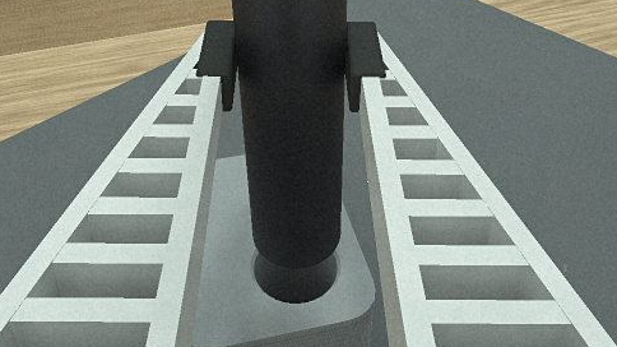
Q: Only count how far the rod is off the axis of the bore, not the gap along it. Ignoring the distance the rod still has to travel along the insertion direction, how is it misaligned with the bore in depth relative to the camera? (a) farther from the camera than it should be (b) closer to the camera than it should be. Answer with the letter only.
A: b
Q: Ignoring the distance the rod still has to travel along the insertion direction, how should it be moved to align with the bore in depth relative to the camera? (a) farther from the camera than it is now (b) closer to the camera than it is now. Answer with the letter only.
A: a
